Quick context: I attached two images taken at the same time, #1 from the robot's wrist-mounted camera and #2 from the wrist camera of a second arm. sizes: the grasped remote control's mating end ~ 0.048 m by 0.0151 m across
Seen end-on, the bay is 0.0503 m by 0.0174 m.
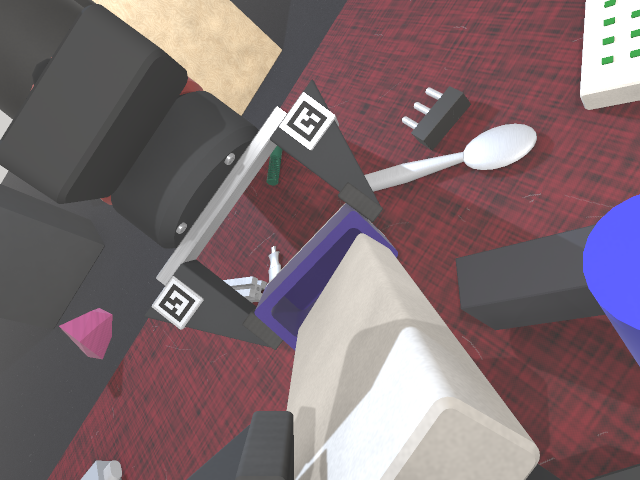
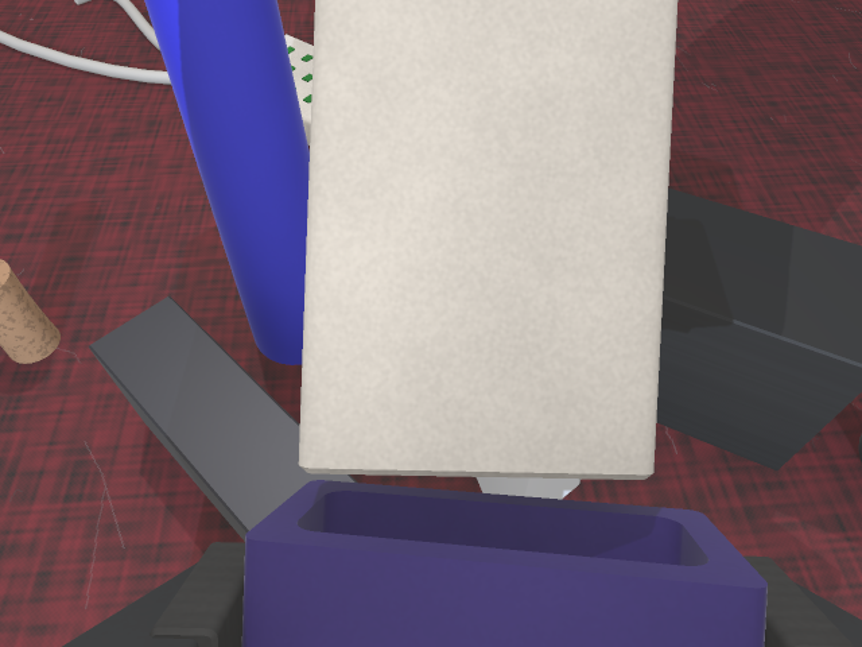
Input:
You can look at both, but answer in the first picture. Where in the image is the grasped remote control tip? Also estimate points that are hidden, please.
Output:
[343, 292]

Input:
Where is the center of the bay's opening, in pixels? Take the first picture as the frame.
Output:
[325, 283]

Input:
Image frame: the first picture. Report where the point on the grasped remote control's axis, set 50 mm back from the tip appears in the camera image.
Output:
[351, 341]

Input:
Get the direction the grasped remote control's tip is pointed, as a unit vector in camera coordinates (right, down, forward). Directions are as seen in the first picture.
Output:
[0.01, -0.17, 0.99]

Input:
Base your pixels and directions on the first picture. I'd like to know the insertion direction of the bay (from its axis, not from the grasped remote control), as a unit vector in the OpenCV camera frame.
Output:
[0.01, -0.17, 0.99]

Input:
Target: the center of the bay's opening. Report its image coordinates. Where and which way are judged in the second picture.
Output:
[495, 523]

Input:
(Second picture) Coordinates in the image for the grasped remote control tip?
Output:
[473, 464]

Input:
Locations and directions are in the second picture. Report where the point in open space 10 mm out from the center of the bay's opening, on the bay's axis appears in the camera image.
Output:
[498, 447]

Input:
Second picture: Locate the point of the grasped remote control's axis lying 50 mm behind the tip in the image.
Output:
[488, 111]

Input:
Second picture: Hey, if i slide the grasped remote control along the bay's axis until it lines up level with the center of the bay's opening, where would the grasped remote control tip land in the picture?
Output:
[471, 505]

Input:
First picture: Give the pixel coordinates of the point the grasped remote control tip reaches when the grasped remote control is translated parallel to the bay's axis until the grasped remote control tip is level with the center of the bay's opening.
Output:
[343, 288]

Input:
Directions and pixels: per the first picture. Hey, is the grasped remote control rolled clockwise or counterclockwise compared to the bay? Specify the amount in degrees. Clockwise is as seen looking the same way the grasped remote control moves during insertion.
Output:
Counterclockwise, 12 degrees

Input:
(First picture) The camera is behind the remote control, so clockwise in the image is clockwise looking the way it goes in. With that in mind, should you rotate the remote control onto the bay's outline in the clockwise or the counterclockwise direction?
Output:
Rotate it in the clockwise direction.

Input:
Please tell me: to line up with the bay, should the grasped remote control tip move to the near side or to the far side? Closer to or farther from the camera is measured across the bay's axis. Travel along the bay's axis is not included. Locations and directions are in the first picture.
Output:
Near side
